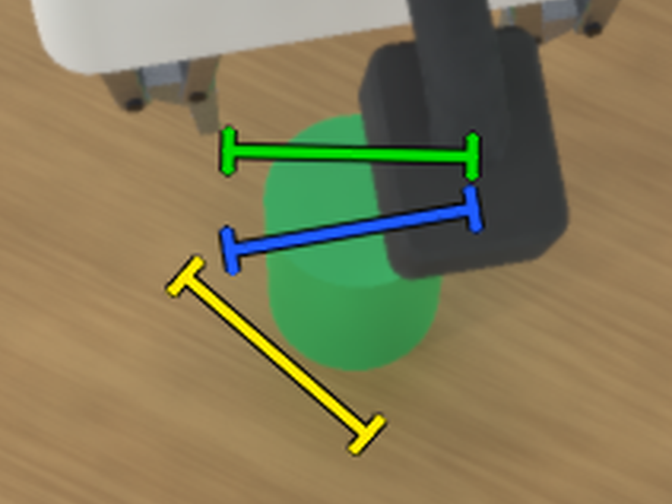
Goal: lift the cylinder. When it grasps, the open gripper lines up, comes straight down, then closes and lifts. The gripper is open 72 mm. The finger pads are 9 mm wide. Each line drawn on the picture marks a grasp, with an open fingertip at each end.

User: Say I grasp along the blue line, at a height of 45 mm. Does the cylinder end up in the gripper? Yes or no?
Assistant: Yes
